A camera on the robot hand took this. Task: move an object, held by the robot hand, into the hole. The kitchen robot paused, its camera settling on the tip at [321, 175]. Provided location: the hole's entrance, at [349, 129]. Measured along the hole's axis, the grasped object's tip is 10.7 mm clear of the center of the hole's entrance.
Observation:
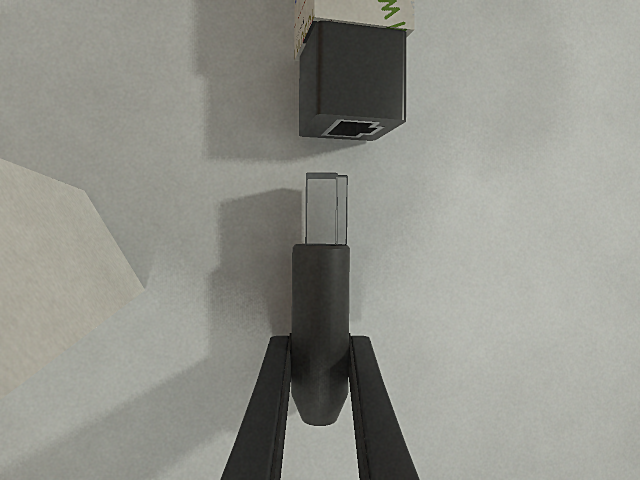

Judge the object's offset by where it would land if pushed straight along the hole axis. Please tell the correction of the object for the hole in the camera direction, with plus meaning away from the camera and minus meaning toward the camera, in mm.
+2 mm

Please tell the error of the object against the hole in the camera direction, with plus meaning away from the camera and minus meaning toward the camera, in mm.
-2 mm

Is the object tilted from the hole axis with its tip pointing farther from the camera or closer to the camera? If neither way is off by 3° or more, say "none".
none

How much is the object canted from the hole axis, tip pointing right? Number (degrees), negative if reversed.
0.4

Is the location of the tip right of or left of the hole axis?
Left

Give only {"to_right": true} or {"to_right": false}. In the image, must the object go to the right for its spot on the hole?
{"to_right": true}

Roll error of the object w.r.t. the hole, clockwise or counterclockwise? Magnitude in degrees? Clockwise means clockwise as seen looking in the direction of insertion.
Counterclockwise, 13.7°

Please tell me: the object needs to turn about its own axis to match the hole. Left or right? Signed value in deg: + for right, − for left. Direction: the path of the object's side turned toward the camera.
13.7

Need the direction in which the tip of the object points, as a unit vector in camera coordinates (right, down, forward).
[0.01, -1.00, -0.02]

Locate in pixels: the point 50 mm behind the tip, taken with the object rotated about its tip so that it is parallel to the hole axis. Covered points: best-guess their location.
[320, 405]

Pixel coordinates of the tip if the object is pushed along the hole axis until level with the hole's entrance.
[322, 126]
